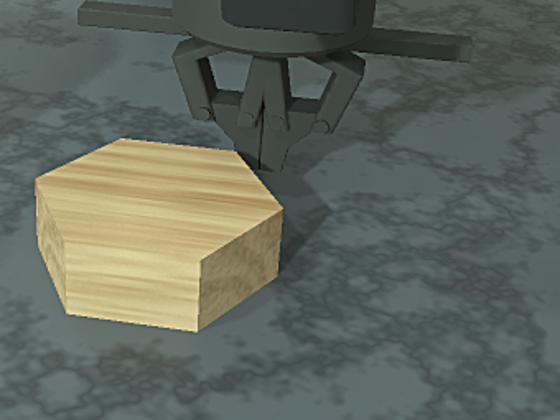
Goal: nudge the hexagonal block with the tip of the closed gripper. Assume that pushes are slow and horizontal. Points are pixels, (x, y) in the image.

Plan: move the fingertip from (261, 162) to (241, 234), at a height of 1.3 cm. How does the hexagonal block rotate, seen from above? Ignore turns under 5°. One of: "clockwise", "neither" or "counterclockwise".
clockwise
